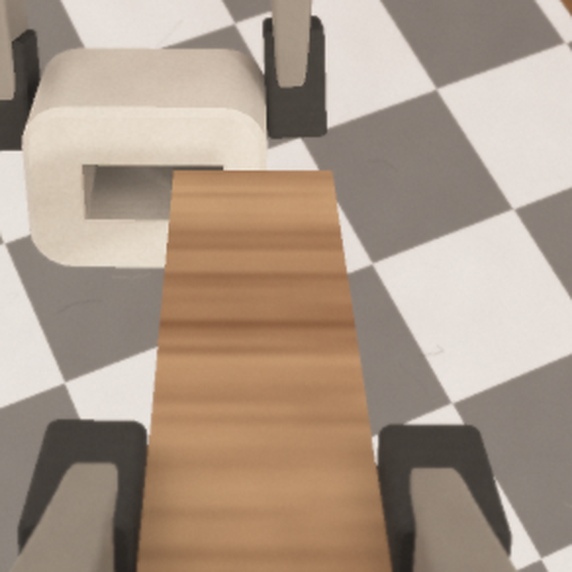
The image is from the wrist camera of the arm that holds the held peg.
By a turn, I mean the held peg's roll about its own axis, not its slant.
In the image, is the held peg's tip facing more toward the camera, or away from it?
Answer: away
